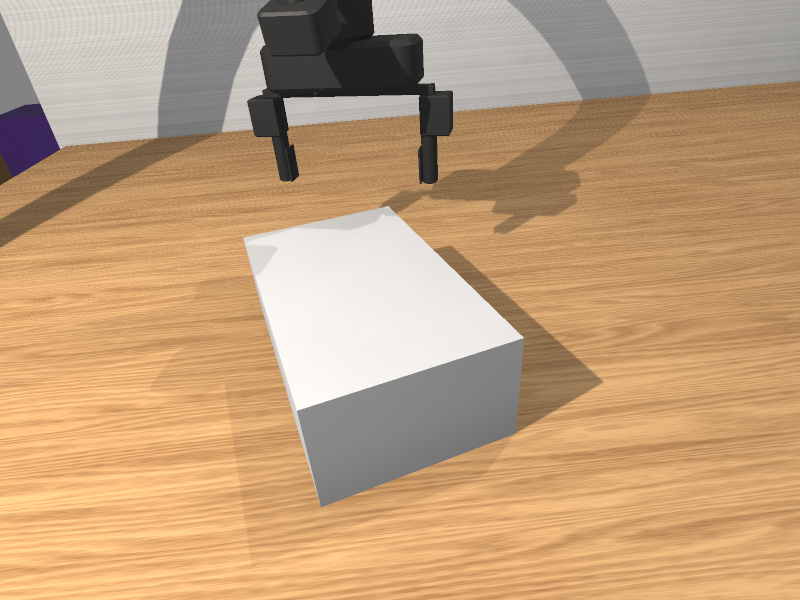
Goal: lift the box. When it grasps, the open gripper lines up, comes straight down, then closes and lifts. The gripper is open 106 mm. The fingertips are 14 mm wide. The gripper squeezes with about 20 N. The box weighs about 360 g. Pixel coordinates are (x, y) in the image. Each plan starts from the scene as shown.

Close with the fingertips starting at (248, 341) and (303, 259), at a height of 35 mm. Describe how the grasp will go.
It slips out as the fingers close.

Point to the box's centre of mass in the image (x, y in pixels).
(362, 323)

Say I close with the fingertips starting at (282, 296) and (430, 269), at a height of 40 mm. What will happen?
A finger hits the box on the way in.
